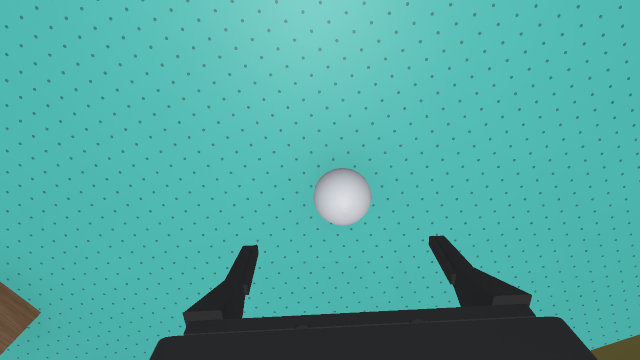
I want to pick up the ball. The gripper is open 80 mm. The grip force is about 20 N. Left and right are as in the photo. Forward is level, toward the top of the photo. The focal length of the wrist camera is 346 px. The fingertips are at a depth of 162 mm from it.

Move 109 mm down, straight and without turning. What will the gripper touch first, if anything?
The table

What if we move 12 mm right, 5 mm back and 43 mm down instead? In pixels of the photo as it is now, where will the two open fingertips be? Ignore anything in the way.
(289, 213) and (424, 206)

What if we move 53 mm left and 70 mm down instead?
(192, 187) and (315, 181)

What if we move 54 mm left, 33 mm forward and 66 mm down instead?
(180, 140) and (312, 134)

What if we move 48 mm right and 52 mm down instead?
(349, 198) and (480, 191)
